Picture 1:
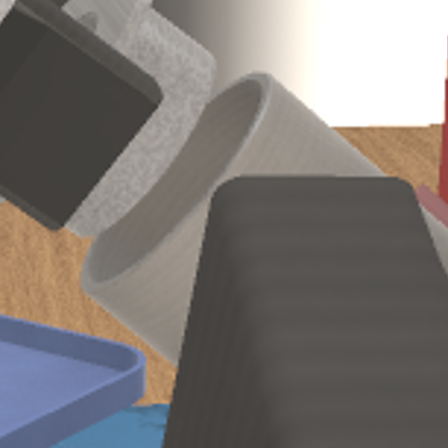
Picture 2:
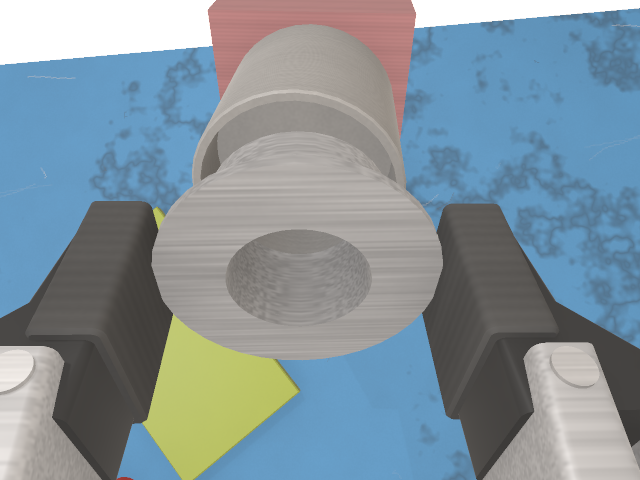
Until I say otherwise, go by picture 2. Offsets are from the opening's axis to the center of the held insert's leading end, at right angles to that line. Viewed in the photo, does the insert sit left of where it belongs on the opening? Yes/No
No
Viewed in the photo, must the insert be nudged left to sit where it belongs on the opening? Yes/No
Yes
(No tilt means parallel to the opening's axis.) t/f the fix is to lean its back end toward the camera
true
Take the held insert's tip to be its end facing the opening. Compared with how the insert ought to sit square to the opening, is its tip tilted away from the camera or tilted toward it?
Toward it
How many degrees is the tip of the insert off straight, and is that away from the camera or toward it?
3°, toward the camera
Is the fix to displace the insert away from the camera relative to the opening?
Yes
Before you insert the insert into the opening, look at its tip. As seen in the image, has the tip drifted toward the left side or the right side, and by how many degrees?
The left side, 5 degrees
